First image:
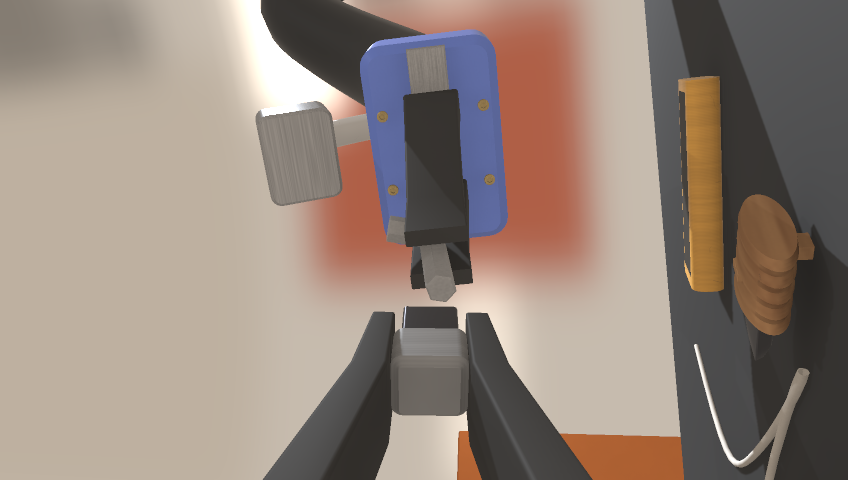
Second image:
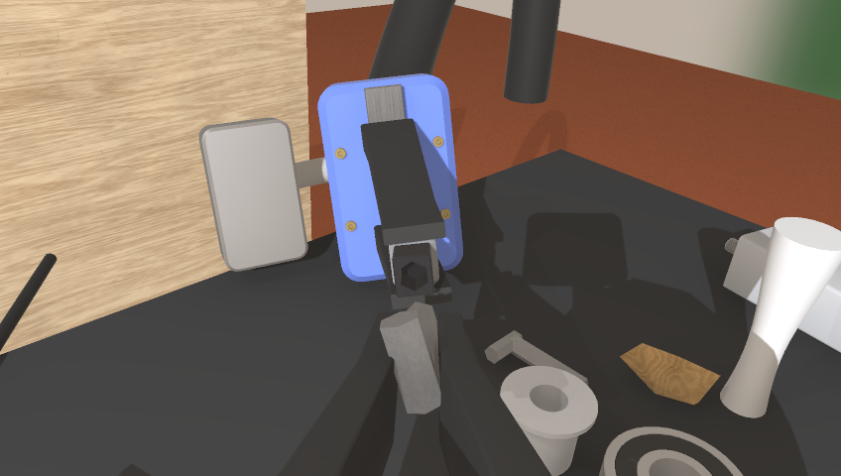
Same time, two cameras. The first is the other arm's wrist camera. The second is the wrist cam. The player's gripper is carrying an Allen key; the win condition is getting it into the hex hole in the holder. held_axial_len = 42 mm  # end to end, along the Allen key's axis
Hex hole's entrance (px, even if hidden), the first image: (430, 326)
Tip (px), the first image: (441, 289)
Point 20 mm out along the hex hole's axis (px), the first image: (430, 286)
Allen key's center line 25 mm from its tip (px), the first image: (434, 251)
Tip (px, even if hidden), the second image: (420, 316)
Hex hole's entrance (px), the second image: (413, 276)
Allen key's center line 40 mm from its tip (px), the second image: (419, 389)
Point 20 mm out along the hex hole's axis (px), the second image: (412, 304)
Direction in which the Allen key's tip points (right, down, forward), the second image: [0.00, -0.21, 0.98]
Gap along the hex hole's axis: 21.5 mm
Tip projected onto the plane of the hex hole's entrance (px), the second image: (420, 284)
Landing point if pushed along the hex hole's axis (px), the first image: (442, 333)

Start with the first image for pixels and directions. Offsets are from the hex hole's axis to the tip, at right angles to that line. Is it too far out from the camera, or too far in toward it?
Too far out from the camera, 1.7 mm.

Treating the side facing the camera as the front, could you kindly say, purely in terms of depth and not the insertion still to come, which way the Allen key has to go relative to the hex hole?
Toward the front

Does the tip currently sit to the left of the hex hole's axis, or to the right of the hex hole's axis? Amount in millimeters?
Right, 2.7 mm

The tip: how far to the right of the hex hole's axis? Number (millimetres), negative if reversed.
2.7

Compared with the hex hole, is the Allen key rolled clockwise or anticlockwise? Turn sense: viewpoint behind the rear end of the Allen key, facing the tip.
Anticlockwise

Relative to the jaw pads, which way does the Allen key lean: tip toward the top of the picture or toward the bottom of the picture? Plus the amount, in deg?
0 degrees

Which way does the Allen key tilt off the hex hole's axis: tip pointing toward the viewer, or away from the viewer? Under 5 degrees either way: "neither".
neither

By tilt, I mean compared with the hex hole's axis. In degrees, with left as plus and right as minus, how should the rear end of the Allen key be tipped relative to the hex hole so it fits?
-4°

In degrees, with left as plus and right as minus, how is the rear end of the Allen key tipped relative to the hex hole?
+4°

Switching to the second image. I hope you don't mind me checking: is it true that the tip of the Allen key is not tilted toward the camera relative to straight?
Yes

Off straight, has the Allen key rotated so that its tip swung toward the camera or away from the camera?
Away from the camera
